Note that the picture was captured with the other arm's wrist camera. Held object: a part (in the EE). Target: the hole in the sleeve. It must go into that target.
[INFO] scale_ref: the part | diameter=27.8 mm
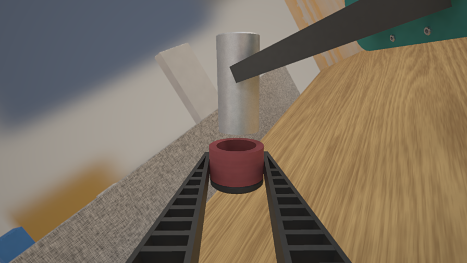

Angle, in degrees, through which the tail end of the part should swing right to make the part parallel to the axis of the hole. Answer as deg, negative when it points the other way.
0.2

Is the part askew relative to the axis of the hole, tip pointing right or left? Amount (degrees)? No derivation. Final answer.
Right, 0.2 deg

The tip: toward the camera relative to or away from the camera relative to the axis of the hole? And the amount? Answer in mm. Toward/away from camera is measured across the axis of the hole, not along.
Can't tell exactly from this view: probably between 3.0 mm toward and 8.0 mm away. I'd look again from closer, or from another side.

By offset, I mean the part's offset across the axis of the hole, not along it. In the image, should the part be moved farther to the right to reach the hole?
No

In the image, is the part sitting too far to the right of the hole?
Yes

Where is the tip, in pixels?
(239, 130)

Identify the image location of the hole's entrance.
(236, 145)

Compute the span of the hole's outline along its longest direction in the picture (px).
40 px

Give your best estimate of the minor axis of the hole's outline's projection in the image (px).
12 px

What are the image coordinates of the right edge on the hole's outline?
(256, 144)

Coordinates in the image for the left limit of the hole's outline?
(216, 145)

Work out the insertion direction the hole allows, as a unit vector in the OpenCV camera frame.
[0.01, 0.97, 0.24]

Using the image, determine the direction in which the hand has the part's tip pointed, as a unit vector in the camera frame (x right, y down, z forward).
[0.02, 0.98, 0.22]

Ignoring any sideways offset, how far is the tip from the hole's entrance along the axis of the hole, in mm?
11.0 mm

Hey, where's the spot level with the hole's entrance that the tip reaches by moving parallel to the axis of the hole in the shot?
(239, 145)
